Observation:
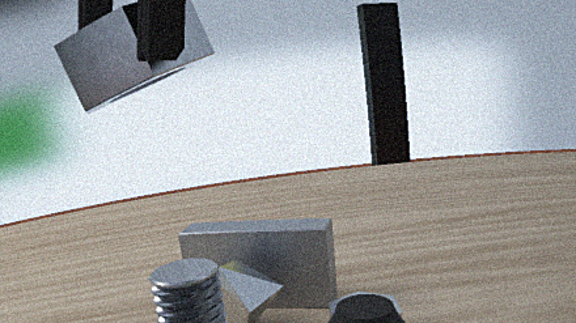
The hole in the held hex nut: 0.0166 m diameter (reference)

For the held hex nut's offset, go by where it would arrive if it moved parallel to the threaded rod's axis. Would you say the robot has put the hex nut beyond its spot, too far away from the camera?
No
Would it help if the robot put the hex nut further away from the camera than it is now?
Yes
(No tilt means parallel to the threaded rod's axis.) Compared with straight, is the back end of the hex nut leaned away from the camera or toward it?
Away from the camera
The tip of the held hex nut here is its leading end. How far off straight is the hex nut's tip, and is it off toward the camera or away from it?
3°, toward the camera
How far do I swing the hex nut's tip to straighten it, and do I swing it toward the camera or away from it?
3°, away from the camera
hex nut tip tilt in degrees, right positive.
15
